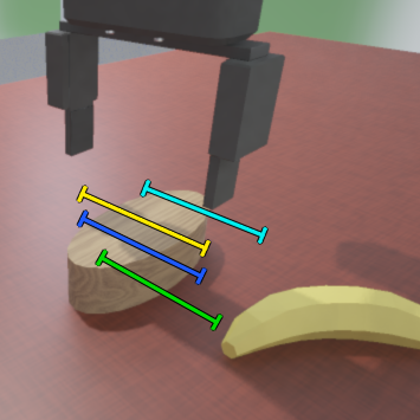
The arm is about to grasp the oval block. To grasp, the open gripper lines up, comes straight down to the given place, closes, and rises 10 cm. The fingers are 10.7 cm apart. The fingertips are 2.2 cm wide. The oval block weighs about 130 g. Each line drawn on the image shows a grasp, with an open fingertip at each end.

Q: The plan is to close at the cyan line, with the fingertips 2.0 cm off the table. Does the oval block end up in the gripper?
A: No
